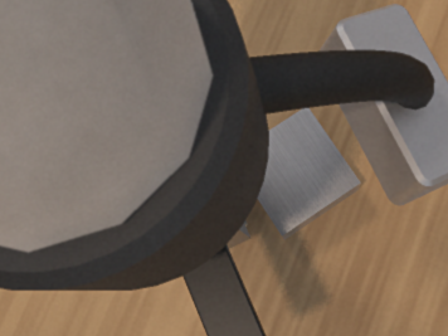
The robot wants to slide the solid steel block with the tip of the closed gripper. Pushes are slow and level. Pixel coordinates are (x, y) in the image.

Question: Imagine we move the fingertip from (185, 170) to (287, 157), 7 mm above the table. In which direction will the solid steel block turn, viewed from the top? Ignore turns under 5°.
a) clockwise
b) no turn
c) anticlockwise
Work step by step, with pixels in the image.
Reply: In the image, it goes mostly right.
The center of mass is at (295, 173).
The push's line passes above the center of mass.
Pushing right, above the center of mass, turns it clockwise.
Answer: a
